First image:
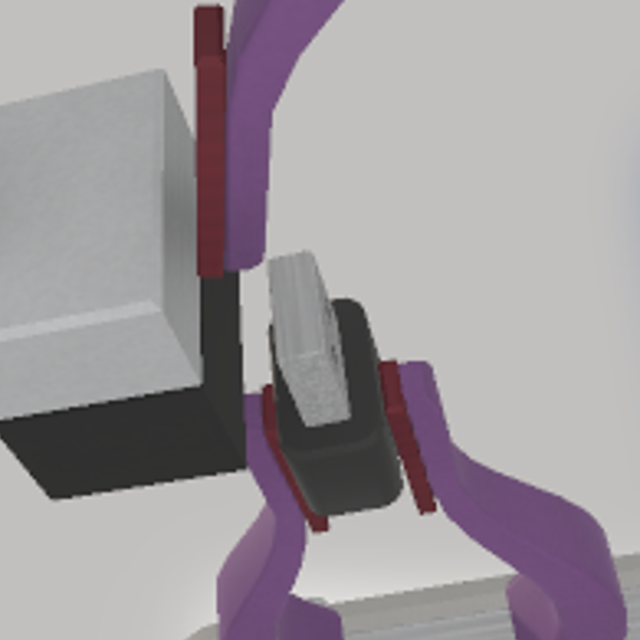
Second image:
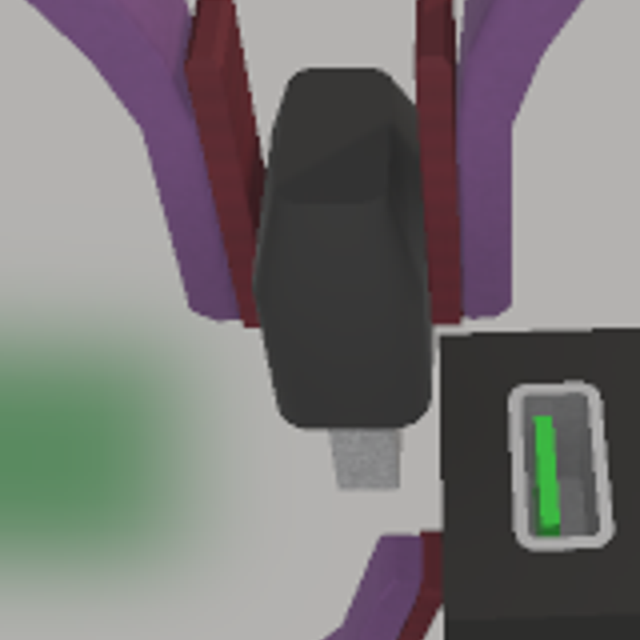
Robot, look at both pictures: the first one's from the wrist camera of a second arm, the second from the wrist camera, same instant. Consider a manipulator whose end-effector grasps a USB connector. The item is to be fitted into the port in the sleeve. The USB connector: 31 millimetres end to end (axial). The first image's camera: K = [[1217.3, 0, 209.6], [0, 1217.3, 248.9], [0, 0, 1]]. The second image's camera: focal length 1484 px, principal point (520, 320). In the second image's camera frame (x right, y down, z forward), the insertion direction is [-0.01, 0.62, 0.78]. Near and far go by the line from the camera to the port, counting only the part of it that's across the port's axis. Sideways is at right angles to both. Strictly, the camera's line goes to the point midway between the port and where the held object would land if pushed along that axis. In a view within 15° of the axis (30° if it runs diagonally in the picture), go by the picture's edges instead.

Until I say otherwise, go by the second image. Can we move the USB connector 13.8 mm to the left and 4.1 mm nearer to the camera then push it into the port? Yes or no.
No. That move goes the wrong way. Shift the USB connector 13.8 mm to the right and 4.1 mm nearer to the camera. Then push it straight in.
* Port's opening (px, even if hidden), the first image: (149, 364)
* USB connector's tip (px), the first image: (294, 303)
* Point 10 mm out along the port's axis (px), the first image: (181, 418)
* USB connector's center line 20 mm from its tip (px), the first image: (338, 413)
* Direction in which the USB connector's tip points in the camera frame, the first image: [-0.28, -0.61, -0.74]
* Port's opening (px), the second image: (559, 463)
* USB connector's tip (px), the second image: (372, 424)
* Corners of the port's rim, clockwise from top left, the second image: (520, 394), (587, 392), (600, 536), (528, 538)
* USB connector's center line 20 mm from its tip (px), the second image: (350, 249)
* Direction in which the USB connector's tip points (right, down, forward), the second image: [-0.01, 0.62, 0.78]
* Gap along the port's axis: 0.1 mm
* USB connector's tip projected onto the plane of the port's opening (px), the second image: (372, 425)
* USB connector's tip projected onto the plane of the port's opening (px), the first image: (294, 302)
